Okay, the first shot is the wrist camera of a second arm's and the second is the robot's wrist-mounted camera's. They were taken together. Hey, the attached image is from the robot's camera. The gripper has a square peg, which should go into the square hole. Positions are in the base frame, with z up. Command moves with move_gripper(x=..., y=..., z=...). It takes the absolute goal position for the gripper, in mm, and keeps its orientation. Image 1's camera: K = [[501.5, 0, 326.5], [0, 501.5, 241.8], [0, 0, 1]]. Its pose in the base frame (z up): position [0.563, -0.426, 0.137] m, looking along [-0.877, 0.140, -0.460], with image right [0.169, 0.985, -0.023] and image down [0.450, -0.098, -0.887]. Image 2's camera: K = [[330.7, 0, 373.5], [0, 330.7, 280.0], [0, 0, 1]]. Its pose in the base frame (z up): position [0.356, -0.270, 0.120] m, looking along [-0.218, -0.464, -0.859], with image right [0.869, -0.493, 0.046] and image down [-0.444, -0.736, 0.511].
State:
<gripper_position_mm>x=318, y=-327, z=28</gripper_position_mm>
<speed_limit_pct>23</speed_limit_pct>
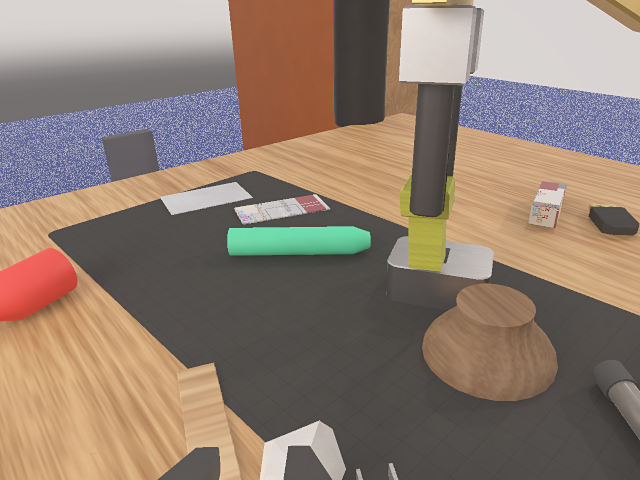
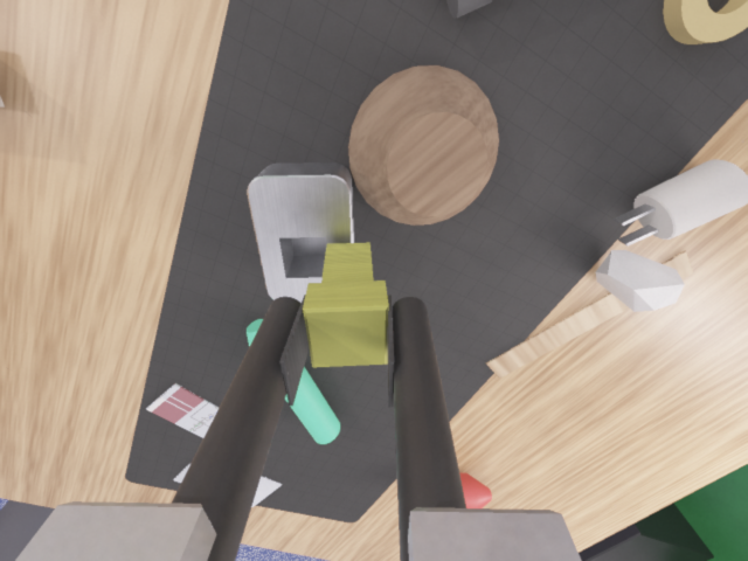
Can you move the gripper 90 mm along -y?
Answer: move_gripper(x=318, y=-417, z=28)
